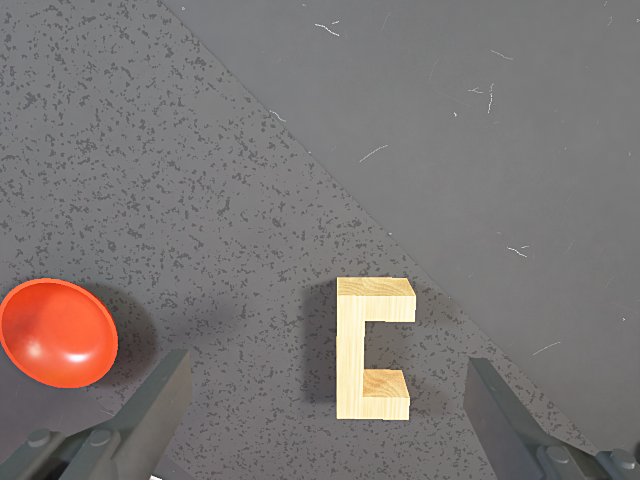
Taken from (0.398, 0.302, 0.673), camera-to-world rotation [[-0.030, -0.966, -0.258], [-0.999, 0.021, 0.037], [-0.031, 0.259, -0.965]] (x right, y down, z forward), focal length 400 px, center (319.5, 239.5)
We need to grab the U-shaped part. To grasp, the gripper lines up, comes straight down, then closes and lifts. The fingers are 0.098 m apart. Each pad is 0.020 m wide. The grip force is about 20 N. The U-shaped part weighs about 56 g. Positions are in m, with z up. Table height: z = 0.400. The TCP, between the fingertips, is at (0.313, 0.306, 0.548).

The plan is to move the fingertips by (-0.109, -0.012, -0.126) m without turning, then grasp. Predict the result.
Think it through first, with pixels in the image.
Open fingertips: (283, 405) and (417, 409)
Their height above the table: 0.021 m
Way in: clear.
The fingers overlap it by 0.012 m from their tips.
Width at the pads: 0.050 m
Once gripped, the pads press on it head-on.
Weight: about 56 g
Center of mass: (363, 347), 0.044 m horizontally from the middle of where it's gripped
The pads can hold that.
Answer: It's held firmly, and lifts cleanly.

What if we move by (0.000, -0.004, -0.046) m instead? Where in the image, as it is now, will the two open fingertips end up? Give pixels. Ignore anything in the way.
(231, 317) and (442, 323)
